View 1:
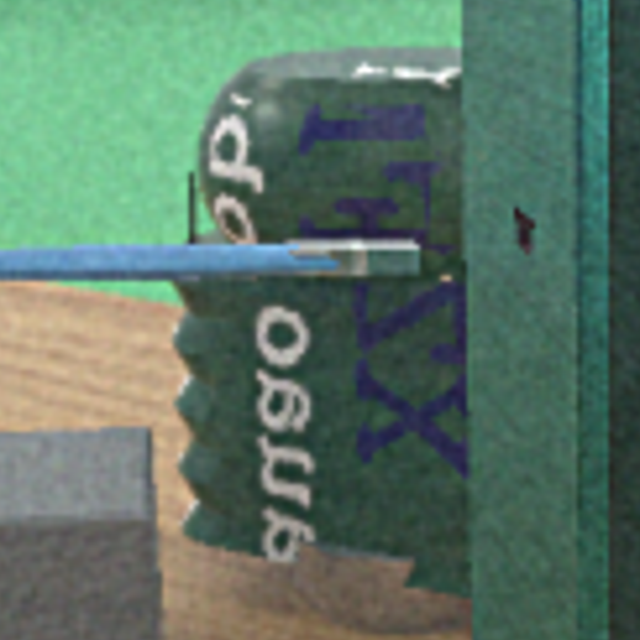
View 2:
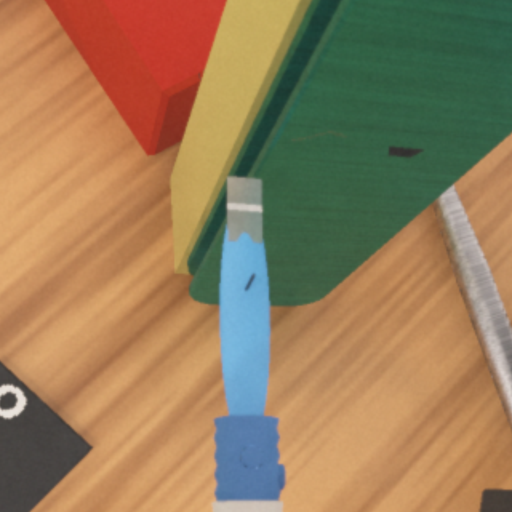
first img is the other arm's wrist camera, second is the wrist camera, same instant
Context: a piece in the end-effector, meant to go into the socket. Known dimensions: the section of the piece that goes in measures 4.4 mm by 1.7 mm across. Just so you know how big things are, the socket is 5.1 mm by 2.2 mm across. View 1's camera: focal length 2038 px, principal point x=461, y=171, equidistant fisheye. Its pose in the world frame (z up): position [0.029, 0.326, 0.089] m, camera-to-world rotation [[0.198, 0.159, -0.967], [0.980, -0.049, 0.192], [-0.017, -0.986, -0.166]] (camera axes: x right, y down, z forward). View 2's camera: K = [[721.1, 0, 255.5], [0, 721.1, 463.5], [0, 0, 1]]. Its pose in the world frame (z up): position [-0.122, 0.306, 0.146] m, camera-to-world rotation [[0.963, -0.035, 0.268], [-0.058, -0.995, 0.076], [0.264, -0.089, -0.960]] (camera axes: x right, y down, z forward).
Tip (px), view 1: x=416, y=257
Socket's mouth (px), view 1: x=524, y=232
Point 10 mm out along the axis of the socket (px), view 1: x=345, y=242
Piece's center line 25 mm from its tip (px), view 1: x=30, y=264
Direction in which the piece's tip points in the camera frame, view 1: [0.99, -0.01, 0.15]
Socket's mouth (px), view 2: x=403, y=152
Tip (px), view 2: x=243, y=181
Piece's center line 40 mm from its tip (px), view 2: x=247, y=499
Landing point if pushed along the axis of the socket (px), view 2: x=241, y=161
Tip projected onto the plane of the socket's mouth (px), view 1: x=456, y=255
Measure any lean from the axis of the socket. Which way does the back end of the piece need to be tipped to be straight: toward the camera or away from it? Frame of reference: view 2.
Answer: The back end needs to be tipped away from the camera.
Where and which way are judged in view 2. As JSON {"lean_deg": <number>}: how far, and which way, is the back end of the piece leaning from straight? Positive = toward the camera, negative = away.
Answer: {"lean_deg": 3}
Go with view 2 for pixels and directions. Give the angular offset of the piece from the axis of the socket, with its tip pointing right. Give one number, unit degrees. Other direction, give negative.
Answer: 2
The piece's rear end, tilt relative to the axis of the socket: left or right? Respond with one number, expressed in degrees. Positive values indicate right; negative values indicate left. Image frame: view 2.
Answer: -2
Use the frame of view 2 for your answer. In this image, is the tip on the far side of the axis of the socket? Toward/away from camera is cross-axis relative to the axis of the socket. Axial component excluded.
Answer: No
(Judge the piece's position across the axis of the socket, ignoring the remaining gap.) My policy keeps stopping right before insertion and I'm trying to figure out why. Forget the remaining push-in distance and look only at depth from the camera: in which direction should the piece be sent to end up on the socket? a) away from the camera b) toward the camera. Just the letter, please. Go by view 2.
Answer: a
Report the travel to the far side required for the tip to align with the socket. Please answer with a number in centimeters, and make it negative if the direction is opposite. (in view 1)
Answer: -2.04
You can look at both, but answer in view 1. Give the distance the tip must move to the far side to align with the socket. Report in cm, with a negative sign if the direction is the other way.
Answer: -2.04
